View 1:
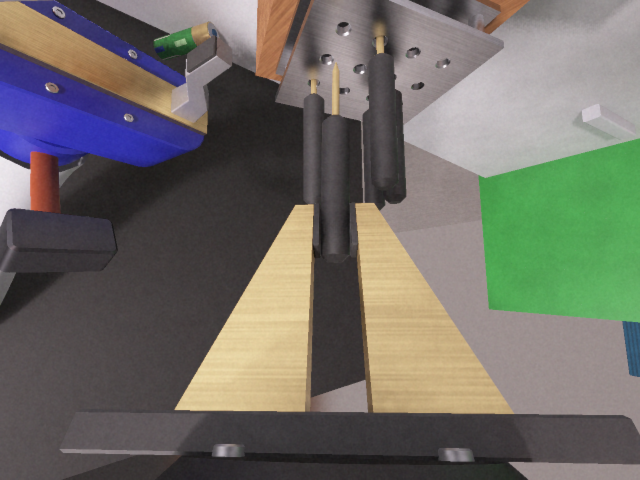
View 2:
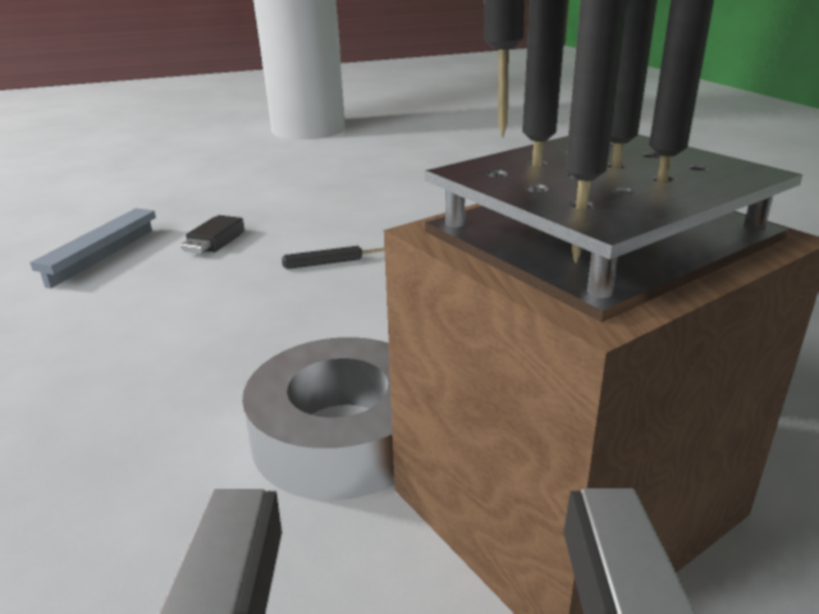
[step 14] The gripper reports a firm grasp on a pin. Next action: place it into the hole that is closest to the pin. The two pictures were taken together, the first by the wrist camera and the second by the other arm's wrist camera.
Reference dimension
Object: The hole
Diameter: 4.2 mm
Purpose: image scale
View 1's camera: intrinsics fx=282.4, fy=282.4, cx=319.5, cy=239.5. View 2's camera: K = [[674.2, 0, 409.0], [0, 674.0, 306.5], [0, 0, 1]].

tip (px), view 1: [336, 62]
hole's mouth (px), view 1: [343, 29]
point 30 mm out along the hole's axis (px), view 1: [345, 118]
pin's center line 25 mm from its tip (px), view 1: [335, 135]
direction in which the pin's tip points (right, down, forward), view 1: [0.01, -0.99, 0.15]
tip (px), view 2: [502, 138]
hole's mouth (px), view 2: [496, 173]
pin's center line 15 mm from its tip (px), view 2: [503, 69]
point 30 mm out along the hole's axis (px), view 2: [501, 40]
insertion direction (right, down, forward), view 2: [0.02, 0.87, 0.49]
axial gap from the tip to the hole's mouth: 9.5 mm
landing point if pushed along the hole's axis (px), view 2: [501, 177]
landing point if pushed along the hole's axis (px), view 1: [335, 35]
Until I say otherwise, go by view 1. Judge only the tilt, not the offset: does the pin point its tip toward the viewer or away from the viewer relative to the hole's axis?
away
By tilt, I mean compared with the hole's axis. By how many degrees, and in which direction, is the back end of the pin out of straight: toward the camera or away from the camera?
1.7°, toward the camera
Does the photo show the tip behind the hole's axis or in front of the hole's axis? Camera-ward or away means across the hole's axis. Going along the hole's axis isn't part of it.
behind
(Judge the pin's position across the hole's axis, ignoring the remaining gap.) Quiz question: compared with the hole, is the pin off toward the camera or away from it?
Away from it
